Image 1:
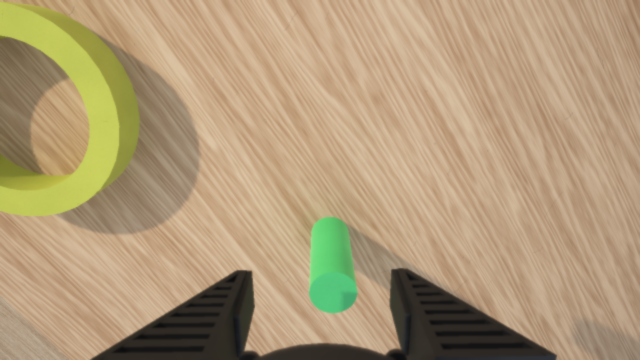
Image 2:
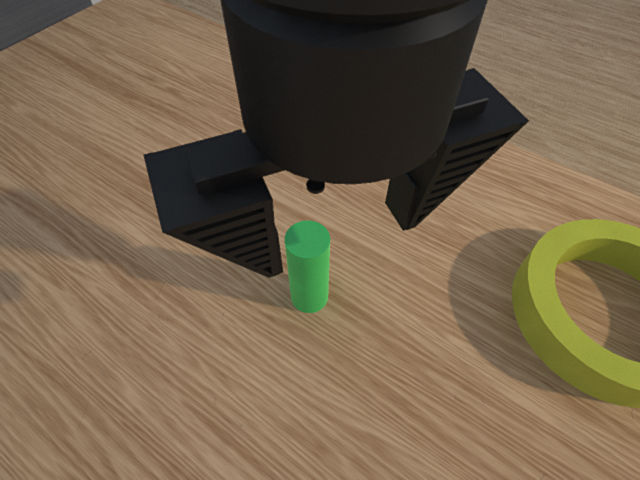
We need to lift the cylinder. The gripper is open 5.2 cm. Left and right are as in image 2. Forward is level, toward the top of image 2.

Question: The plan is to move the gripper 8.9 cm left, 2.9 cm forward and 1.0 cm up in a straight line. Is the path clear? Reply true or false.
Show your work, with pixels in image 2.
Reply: Path of the gripper's tip: (337, 236) to (129, 166)
Height above the table: 8.8 cm to 9.8 cm
Nothing is in the way.
Answer: true
